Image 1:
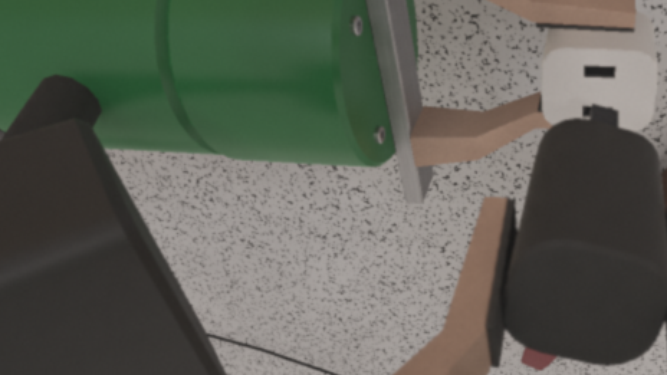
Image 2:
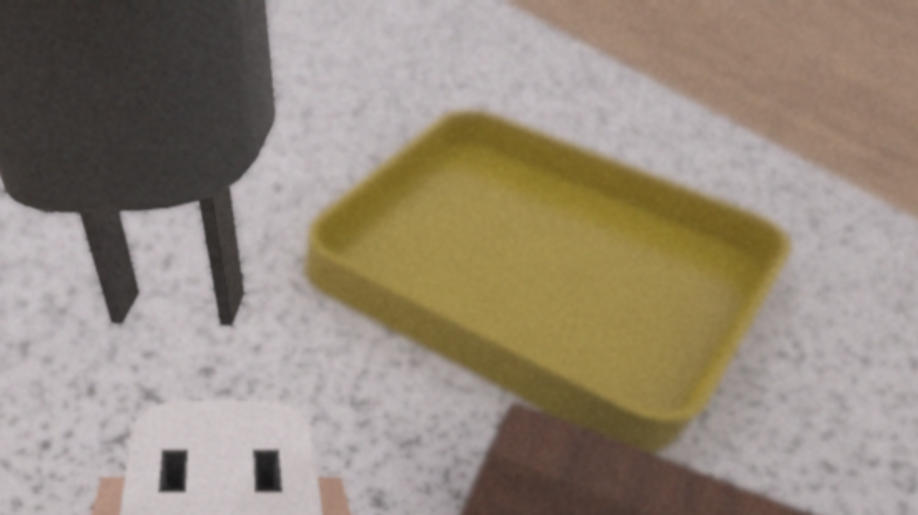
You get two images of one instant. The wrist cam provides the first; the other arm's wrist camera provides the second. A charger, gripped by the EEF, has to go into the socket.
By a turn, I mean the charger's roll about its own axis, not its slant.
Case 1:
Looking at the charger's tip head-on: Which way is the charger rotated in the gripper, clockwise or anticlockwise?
Anticlockwise

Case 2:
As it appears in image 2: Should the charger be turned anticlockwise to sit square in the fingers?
Yes

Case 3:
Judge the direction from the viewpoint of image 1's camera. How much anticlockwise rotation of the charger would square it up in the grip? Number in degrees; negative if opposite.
14
